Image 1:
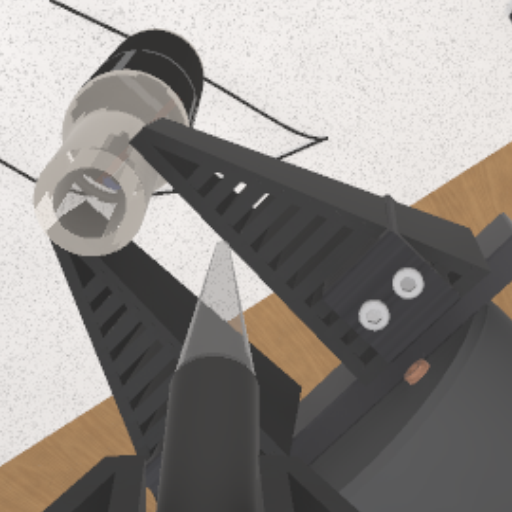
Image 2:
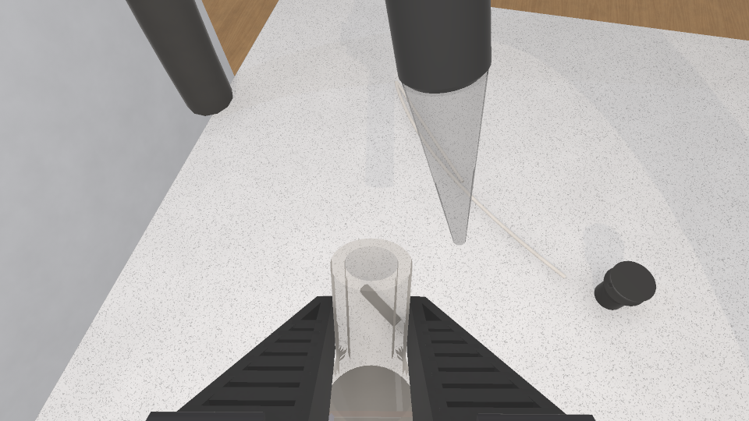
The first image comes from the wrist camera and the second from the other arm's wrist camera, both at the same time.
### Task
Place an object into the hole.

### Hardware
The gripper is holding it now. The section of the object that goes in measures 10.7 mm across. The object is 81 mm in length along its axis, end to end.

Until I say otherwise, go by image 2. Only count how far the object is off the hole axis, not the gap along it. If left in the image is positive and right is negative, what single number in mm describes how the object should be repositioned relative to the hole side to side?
+17.3 mm
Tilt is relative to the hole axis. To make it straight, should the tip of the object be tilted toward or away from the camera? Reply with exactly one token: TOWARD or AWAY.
TOWARD
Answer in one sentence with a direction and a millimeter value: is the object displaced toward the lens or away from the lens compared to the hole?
It is displaced 15.9 mm toward the lens.
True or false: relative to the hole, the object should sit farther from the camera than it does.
True
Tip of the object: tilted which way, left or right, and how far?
11° to the right
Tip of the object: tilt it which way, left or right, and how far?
11° to the left
